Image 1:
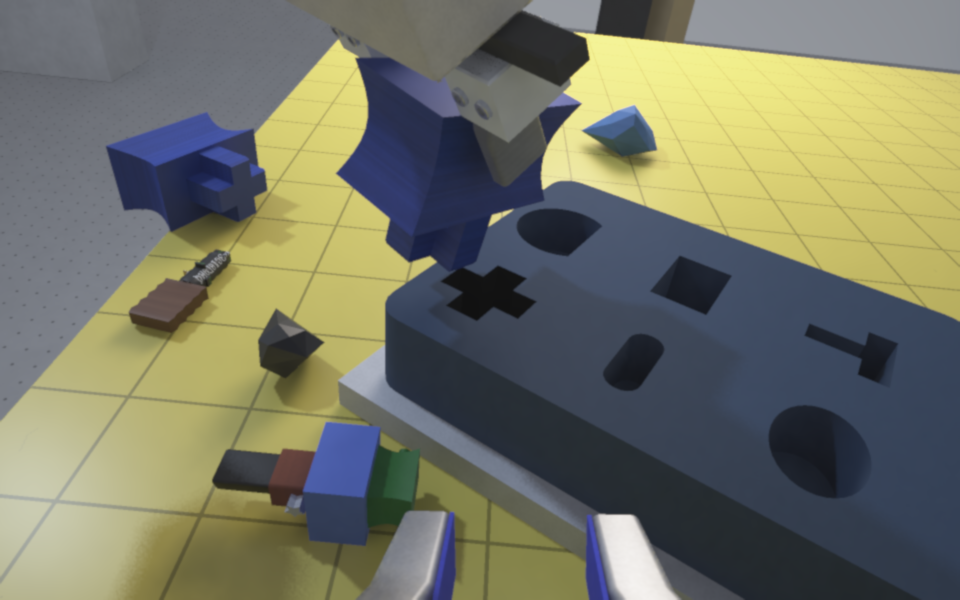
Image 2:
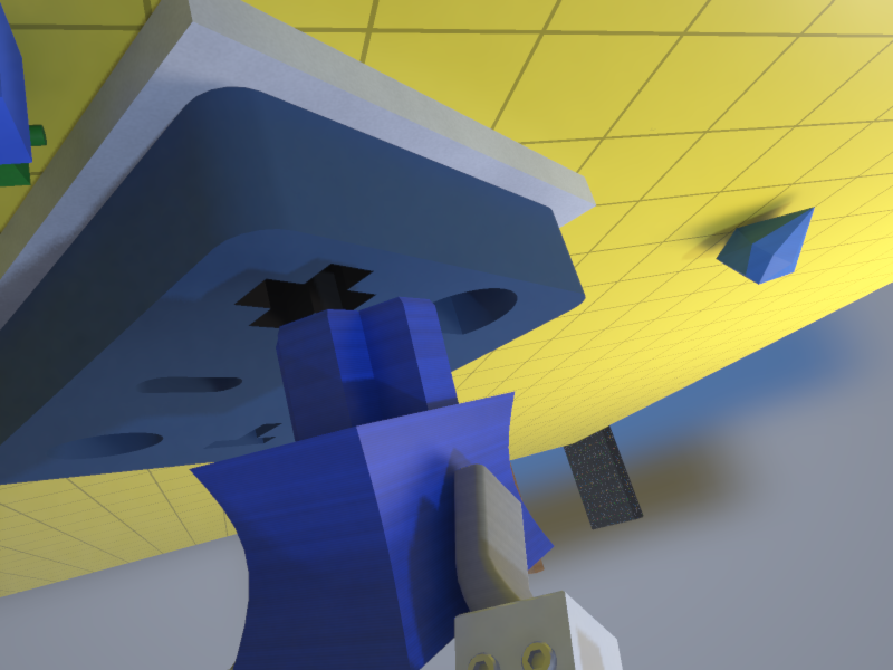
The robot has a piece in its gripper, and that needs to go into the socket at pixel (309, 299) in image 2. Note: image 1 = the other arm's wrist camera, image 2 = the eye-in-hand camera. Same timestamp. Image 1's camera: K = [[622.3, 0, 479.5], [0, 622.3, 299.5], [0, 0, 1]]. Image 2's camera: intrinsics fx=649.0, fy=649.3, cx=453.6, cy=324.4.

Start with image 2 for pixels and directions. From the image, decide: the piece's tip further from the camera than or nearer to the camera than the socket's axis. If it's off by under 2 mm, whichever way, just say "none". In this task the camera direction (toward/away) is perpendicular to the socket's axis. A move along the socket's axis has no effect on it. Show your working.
Image 2: tip at [352, 319], socket at [309, 299]
Image 1: tip at [431, 243], socket at [488, 291]
Let g be the gap along the axis, d the offset away from image 2's camera, and s the offset to the right in image 2
s ≈ 7.6 mm
In image 2 it looks 5.6 mm out along the axis: 0.92 g + 0.4 d - 0.01 s = 5.6
In image 1 it looks -20.2 mm across the axis (right is positive): 0.97 d - 0.25 s = -20.2
Solving: g = 14.4 mm, d = -18.9 mm
So: Nearer
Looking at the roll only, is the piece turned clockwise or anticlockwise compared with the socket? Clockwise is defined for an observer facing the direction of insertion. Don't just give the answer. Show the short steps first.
Across its tip, its midline runs from [296, 338] to [414, 298]
Matched to the socket, that would run from [305, 338] to [406, 297]
So it's rolled about 10° clockwise
So: Clockwise
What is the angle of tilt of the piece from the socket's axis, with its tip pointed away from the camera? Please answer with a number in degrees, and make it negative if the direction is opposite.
-11
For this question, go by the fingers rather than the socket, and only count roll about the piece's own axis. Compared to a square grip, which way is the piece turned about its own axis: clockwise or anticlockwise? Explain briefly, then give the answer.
Across its tip, its midline runs from [296, 338] to [414, 298]
Square in the fingers, that would run from [292, 338] to [418, 298]
So it's rolled about 5° anticlockwise
So: Anticlockwise
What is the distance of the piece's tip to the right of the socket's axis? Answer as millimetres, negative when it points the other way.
7.6
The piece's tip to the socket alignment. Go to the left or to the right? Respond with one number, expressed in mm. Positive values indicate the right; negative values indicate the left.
-7.6
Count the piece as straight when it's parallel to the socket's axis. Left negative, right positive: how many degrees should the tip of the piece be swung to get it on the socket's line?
-2°
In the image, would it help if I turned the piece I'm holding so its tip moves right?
No
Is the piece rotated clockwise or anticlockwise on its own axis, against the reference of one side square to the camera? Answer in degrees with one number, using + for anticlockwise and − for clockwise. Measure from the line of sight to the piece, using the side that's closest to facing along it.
35
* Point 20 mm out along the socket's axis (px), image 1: [494, 240]
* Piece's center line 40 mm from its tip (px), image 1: [463, 128]
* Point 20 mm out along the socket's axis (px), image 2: [329, 382]
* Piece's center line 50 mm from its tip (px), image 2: [411, 583]
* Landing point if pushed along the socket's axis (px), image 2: [335, 254]
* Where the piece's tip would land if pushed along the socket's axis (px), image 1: [429, 279]
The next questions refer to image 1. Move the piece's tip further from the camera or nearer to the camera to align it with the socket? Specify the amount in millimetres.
Nearer, 3.9 mm
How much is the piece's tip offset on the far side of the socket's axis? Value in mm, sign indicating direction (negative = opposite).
3.9
